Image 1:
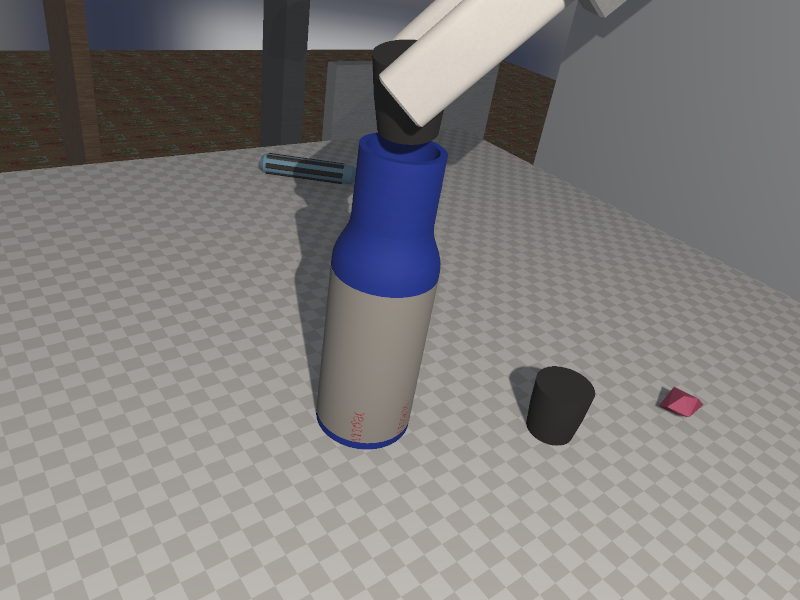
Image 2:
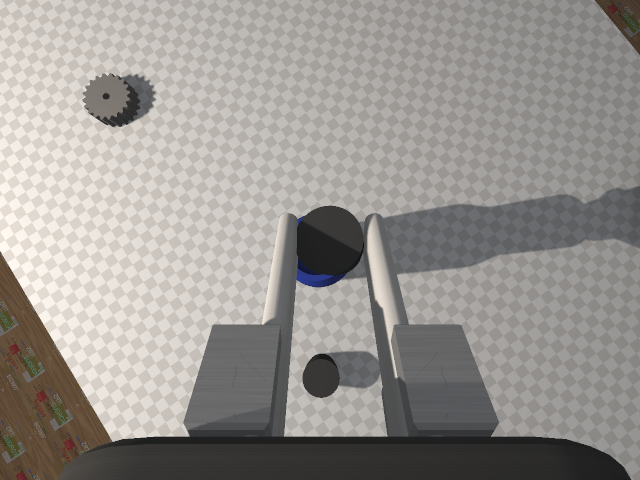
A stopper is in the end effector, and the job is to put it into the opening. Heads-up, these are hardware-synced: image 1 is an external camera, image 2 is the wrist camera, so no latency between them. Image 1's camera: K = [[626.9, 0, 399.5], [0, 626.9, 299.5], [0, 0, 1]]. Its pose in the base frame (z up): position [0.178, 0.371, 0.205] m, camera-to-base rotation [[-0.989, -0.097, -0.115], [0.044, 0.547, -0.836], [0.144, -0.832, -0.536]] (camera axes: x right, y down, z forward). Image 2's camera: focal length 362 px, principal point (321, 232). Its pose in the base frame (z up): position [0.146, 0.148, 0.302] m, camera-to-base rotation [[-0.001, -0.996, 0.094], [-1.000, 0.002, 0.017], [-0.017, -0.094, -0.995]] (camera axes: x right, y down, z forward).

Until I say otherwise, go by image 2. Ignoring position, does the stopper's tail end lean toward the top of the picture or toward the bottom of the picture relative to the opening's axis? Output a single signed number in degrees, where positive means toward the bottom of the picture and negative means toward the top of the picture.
-6

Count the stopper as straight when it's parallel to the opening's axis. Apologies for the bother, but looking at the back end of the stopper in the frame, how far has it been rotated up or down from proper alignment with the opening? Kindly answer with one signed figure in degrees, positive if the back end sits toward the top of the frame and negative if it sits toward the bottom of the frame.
+6°

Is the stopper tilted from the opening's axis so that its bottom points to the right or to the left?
Right

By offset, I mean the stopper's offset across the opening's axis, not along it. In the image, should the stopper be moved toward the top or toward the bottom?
Top

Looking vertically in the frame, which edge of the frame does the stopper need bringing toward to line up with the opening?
The top edge
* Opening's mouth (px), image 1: (403, 147)
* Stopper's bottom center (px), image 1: (408, 129)
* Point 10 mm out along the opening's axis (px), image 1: (408, 120)
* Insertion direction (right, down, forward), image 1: [-0.14, 0.83, 0.54]
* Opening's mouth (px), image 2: (316, 246)
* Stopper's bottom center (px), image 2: (337, 249)
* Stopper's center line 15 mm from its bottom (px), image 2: (333, 244)
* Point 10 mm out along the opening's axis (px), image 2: (315, 245)
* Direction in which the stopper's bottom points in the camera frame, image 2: [0.18, 0.19, 0.96]
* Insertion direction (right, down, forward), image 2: [0.02, 0.09, 1.00]
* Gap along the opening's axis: 3.5 mm
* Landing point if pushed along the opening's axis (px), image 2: (337, 250)
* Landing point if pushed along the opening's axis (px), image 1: (406, 138)

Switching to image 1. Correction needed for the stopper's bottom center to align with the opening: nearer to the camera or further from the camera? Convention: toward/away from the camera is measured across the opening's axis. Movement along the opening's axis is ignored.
Nearer
